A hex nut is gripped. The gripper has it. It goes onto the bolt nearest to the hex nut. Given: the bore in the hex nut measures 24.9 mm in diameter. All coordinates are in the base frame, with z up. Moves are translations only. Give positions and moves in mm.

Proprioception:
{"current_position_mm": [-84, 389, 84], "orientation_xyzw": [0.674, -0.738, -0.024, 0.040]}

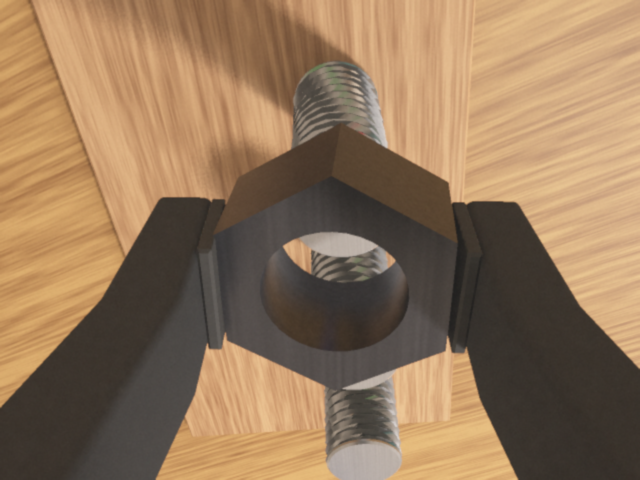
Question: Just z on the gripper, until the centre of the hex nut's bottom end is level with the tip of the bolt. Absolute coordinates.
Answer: [-84, 389, 72]

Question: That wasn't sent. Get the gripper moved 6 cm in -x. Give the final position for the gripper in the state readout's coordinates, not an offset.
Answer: [-144, 389, 84]
